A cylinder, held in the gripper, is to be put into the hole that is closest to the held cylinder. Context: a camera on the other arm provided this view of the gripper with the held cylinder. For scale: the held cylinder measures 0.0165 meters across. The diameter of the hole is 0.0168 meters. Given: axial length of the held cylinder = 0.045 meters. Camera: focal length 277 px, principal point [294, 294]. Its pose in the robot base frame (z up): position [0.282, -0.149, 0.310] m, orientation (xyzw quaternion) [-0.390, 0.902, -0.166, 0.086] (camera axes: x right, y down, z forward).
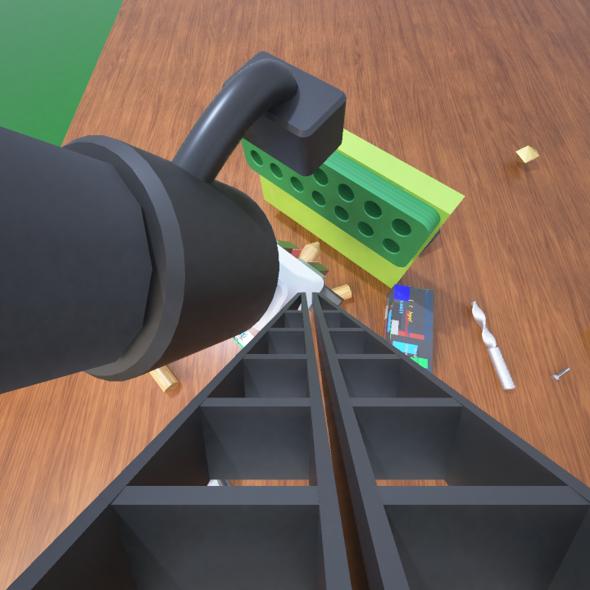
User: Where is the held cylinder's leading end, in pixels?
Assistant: [318, 243]
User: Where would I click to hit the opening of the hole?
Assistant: [341, 213]
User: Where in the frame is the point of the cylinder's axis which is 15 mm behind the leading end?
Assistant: [309, 255]
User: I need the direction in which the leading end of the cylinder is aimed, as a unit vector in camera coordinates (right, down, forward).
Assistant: [0.54, -0.78, 0.31]
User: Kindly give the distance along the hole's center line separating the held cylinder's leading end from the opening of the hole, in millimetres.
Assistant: 36
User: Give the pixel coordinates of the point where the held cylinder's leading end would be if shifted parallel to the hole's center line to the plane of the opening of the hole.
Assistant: [341, 218]
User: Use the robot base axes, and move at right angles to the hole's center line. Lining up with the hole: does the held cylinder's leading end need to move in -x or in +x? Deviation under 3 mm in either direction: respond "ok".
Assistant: ok
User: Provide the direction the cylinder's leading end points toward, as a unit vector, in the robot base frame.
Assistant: [0.25, -0.97, -0.02]
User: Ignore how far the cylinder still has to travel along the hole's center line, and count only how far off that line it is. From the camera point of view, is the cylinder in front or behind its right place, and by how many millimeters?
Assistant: Behind, 4 mm
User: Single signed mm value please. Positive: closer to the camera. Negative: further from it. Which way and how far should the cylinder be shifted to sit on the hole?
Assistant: 4
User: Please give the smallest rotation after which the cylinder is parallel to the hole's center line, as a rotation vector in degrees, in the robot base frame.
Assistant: [-1, 0, -8]
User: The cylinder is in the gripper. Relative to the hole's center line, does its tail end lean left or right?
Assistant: right
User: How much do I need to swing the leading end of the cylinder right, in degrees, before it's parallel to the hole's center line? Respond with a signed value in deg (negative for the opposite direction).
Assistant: 7
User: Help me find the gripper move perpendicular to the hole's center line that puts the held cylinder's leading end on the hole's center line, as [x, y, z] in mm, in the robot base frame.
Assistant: [1.7, 0.2, 5.4]
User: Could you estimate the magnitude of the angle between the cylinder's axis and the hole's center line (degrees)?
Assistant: 8
